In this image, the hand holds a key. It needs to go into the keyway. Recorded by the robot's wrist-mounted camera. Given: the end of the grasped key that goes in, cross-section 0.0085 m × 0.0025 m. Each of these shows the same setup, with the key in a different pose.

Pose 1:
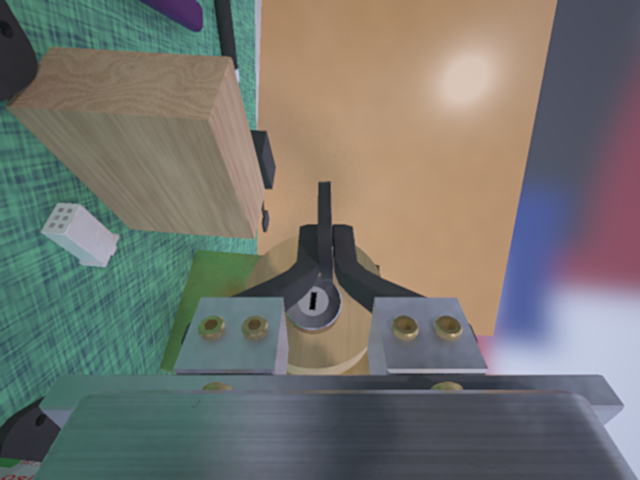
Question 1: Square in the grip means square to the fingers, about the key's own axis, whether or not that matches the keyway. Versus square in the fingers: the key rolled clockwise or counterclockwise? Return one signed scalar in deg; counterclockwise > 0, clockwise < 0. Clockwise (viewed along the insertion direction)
0.0

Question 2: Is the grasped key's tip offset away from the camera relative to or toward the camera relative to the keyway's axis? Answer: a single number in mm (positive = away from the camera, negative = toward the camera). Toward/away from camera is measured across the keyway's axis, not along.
-1

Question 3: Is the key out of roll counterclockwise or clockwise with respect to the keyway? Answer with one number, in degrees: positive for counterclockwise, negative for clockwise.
5.4

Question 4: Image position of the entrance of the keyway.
(313, 300)

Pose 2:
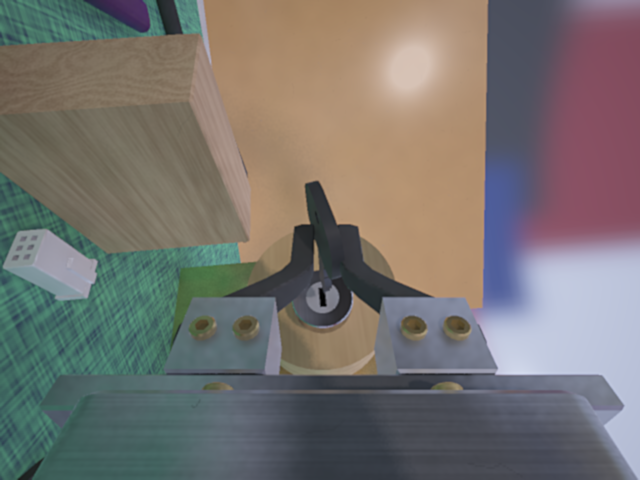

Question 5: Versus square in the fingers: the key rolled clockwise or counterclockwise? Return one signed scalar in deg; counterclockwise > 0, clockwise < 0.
17.4

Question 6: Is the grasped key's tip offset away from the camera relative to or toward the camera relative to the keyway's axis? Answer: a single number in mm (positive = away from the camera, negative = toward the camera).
-1

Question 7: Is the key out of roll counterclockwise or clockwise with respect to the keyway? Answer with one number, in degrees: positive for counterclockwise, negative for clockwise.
12.2

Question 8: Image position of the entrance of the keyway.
(322, 297)

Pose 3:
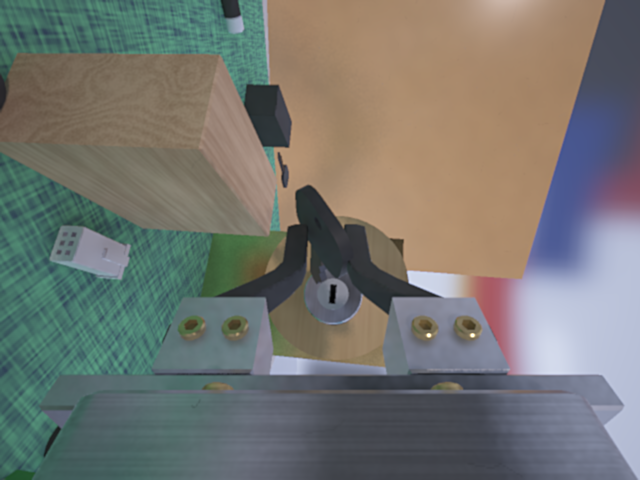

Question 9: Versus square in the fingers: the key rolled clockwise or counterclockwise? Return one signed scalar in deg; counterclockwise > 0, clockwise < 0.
31.5

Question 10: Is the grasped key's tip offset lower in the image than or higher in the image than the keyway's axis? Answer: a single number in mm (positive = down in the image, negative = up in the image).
-3

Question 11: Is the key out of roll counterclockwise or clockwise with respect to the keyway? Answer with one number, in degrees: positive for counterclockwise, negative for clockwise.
37.1

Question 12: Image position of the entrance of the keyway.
(332, 293)

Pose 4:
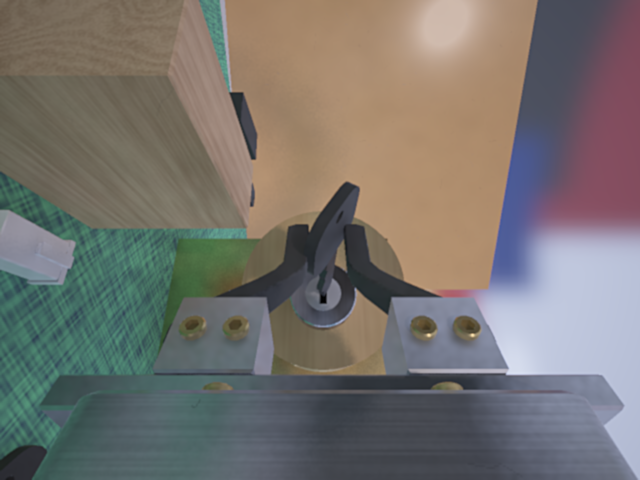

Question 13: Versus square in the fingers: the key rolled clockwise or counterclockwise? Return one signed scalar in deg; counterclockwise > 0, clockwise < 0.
-30.6

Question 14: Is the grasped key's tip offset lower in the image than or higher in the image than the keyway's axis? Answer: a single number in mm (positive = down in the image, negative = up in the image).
0

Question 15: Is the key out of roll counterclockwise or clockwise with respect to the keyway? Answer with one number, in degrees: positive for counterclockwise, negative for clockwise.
-30.9

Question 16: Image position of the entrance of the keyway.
(323, 293)

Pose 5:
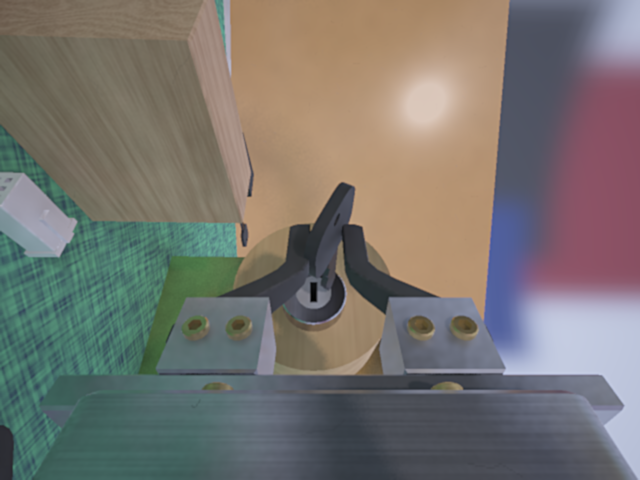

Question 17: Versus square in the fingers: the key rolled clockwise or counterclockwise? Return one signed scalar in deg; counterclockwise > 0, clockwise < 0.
-26.8

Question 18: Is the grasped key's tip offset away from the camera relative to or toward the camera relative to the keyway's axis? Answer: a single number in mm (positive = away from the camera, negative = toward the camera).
2

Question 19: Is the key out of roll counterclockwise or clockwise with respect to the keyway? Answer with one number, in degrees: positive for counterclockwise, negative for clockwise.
-26.8

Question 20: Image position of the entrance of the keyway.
(313, 292)

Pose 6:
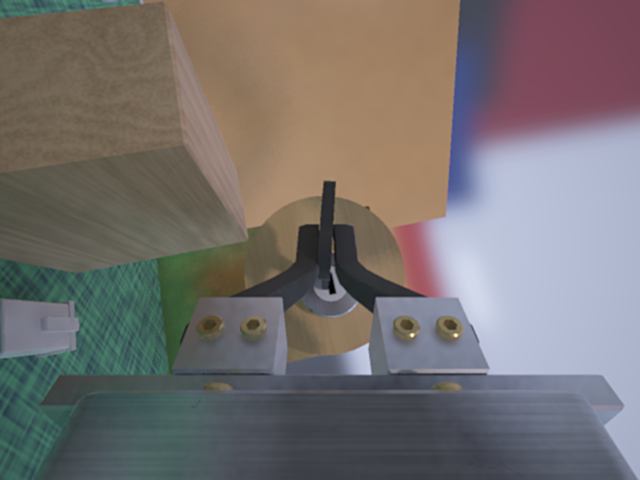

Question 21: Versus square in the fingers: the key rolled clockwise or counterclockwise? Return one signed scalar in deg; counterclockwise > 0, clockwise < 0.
-4.0

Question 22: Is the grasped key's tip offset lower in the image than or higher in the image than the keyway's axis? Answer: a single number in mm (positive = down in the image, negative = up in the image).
1

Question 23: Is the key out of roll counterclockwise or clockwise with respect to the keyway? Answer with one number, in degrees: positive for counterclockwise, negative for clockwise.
-16.7

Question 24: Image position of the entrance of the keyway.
(330, 283)

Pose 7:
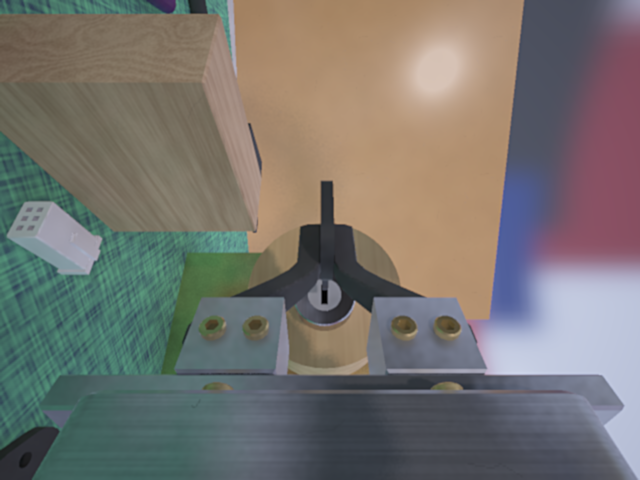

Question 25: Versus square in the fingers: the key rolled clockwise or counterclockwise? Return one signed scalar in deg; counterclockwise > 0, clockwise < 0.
0.0

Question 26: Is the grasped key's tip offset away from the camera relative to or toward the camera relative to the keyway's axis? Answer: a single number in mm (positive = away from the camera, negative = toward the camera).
0

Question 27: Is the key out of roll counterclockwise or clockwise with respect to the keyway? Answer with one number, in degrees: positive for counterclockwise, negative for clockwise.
0.0

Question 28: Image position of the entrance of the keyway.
(324, 294)

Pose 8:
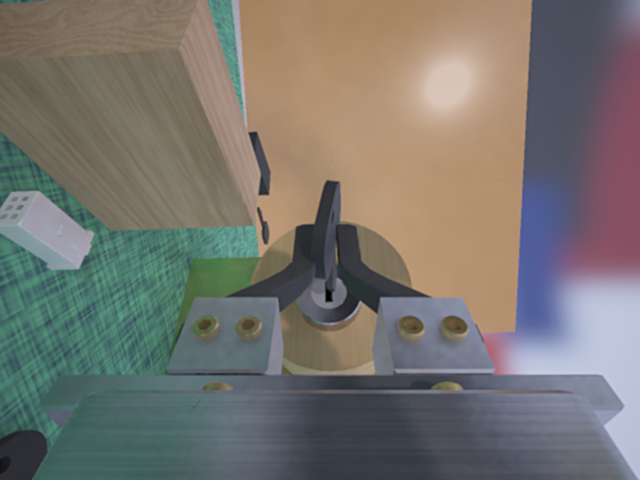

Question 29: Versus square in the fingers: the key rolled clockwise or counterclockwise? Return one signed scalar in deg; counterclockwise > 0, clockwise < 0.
-11.4

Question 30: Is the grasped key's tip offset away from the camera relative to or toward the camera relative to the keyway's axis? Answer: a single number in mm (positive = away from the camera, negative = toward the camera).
1

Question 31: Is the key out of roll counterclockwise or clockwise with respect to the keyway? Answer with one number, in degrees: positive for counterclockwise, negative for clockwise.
-11.4

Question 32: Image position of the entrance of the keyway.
(328, 291)
